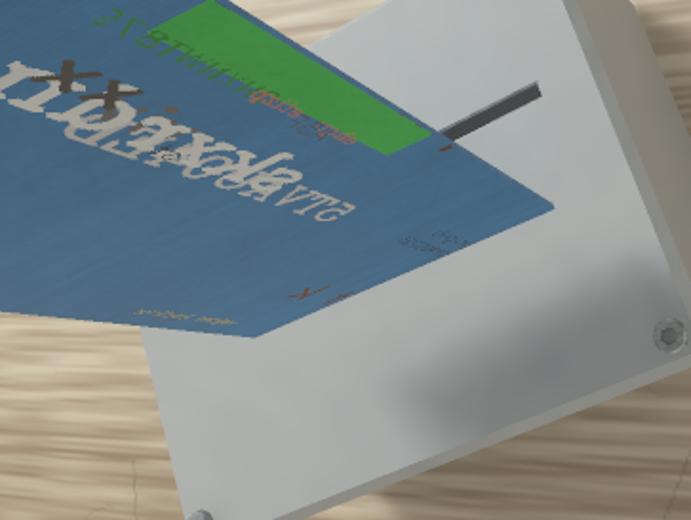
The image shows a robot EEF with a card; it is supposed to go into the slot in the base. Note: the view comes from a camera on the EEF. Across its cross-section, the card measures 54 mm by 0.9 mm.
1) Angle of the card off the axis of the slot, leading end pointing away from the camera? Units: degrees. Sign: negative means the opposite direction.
1
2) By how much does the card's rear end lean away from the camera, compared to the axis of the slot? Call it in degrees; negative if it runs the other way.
-1
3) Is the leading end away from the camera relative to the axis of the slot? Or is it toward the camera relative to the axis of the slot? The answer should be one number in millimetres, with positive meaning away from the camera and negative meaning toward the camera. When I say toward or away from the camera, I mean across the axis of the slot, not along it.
-10.6
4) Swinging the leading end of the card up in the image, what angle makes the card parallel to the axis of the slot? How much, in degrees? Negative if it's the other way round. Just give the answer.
8
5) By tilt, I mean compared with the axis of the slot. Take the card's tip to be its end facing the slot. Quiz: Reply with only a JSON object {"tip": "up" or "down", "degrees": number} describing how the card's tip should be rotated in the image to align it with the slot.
{"tip": "up", "degrees": 8}
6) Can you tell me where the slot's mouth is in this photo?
[404, 157]
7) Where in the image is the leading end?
[399, 273]
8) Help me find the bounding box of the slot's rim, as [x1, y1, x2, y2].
[279, 83, 541, 226]
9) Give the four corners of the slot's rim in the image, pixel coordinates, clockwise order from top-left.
[279, 214], [536, 83], [541, 95], [283, 226]
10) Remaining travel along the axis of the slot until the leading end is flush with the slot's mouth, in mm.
13.0 mm
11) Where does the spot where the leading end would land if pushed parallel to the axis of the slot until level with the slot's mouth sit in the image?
[442, 273]
